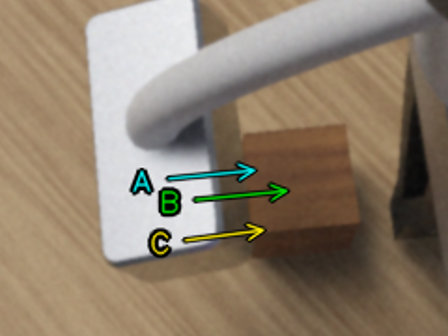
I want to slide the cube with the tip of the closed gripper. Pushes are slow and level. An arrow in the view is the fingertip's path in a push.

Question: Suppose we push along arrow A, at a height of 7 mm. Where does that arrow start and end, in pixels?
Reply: From (168, 178) to (253, 170)

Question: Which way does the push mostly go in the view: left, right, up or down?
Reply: right

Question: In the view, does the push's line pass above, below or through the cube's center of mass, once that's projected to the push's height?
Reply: Above it

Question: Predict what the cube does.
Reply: It slides, and turns clockwise by about 5° (seen from above).
